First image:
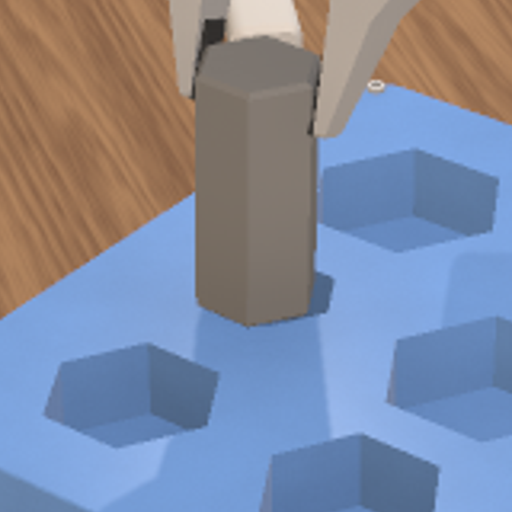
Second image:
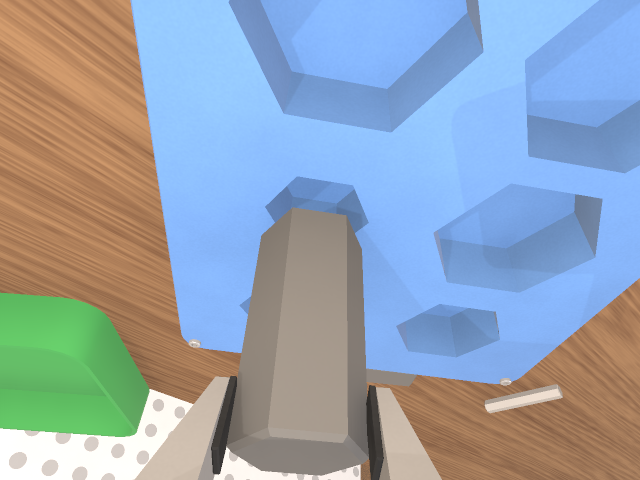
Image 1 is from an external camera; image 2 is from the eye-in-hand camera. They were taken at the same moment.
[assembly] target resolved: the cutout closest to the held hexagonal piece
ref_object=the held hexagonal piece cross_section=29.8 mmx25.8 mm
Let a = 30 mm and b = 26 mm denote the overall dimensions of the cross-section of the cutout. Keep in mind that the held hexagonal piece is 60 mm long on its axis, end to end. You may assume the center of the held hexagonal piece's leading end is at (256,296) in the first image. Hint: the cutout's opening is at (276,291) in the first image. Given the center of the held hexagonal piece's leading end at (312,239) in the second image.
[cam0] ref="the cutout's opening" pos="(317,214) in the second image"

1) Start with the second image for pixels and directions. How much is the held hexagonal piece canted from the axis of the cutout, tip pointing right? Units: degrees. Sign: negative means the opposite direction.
-1
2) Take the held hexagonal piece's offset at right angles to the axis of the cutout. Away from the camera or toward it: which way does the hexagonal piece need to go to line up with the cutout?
toward
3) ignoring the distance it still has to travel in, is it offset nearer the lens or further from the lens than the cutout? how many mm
further from the lens, 8 mm
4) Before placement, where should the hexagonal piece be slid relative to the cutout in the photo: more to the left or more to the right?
It should be slid more to the right.
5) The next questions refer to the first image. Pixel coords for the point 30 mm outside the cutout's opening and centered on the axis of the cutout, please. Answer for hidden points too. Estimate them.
(275,179)
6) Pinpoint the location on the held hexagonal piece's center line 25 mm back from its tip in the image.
(256,202)
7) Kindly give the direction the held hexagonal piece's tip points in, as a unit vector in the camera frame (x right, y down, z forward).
[-0.02, 0.79, 0.61]
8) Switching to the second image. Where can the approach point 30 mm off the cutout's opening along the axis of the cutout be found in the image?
(310,303)
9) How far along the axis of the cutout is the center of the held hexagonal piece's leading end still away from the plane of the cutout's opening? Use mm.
3 mm
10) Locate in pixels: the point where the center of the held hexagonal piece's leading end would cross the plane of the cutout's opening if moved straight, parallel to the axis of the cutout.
(313,232)
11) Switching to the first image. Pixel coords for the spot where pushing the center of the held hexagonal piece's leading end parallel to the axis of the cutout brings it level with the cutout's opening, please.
(256,305)
